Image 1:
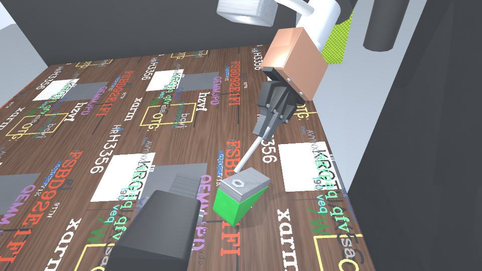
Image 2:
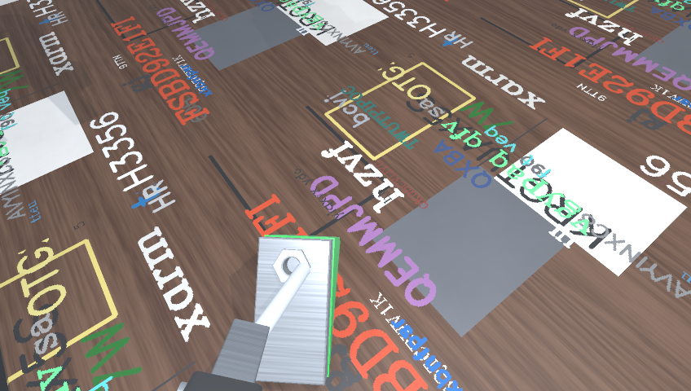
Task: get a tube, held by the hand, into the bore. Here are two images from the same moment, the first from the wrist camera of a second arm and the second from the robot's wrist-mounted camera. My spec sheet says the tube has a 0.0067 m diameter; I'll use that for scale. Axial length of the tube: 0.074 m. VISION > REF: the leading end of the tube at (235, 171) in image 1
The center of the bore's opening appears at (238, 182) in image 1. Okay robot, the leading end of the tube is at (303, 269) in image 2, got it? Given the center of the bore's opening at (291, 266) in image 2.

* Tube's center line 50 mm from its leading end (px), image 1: (257, 141)
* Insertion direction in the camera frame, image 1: [-0.24, 0.91, 0.35]
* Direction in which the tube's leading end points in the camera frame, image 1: [-0.58, 0.81, 0.09]
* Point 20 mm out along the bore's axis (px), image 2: (281, 270)
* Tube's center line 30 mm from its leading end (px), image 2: (277, 306)
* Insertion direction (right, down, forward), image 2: [0.06, 0.09, 0.99]
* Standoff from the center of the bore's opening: 1.3 cm
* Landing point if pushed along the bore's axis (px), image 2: (307, 266)
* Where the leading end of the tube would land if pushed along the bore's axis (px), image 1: (233, 179)
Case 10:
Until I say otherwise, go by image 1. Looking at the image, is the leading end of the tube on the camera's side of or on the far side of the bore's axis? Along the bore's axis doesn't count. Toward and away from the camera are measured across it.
Far side
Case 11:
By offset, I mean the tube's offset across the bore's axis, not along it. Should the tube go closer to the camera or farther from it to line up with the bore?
Closer
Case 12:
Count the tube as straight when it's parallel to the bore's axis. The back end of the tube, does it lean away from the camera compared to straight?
Yes
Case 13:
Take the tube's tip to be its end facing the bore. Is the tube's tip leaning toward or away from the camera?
It's leaning toward the camera.
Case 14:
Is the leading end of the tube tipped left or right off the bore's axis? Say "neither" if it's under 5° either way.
Left
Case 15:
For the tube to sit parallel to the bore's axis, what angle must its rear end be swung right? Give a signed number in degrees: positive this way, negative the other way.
-20
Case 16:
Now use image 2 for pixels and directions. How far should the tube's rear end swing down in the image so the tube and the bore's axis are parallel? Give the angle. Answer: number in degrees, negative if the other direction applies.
-23
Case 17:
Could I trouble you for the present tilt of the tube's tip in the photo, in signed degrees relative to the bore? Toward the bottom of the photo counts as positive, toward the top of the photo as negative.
-23°
